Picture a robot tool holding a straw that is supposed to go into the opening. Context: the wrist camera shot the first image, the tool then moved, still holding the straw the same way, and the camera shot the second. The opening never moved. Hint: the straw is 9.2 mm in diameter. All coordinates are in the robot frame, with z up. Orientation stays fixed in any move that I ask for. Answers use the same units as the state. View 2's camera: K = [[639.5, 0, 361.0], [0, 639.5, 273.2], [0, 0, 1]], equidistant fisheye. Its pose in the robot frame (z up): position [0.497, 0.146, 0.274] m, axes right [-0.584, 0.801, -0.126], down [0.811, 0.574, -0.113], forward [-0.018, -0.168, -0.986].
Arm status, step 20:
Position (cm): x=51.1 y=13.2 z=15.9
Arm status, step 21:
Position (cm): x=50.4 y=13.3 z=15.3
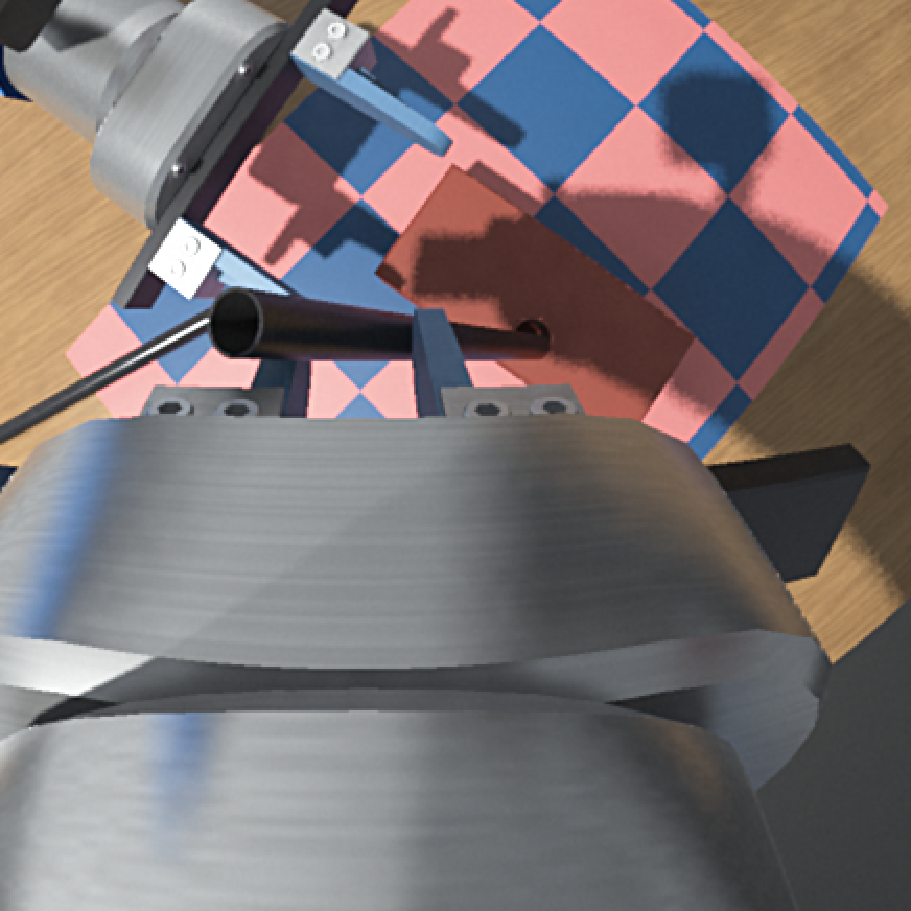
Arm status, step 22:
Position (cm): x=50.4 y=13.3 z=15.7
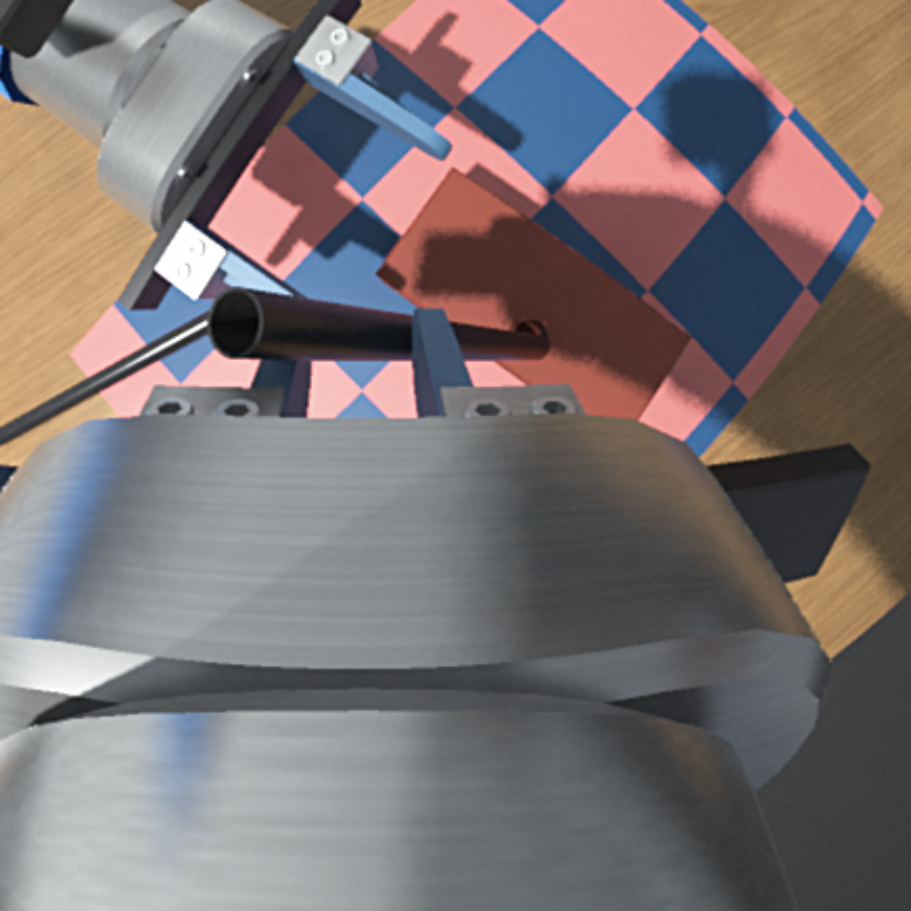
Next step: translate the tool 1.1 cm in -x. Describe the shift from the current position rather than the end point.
x=-1.1 y=0.0 z=0.0

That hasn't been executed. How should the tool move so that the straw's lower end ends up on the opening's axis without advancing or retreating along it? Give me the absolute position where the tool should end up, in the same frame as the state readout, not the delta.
x=50.2 y=12.9 z=15.7
